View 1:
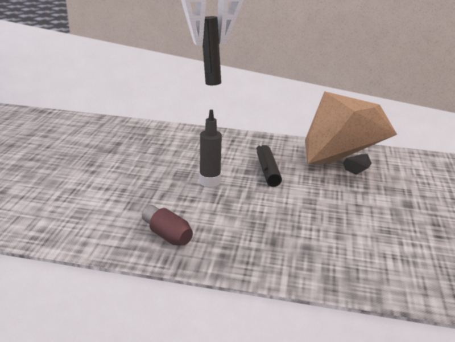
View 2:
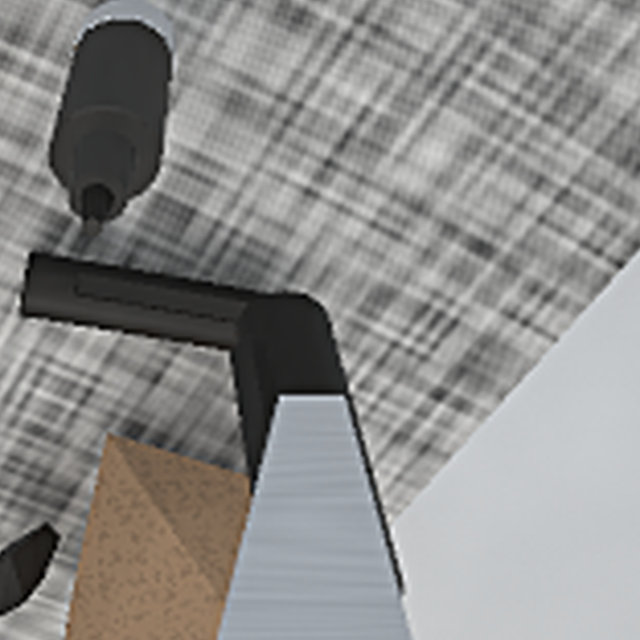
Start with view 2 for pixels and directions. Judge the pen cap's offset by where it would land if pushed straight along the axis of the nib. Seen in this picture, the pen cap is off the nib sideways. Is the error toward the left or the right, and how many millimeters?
Toward the right, 26.4 mm

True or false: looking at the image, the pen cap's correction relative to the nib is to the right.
False

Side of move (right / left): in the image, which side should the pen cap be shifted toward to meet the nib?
Left

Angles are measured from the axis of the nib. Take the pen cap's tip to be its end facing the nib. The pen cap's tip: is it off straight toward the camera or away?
Away, by 4°.

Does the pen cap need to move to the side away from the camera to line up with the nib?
No

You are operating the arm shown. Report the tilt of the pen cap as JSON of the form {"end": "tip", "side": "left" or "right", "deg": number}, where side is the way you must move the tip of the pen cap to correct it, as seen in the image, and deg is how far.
{"end": "tip", "side": "right", "deg": 5}
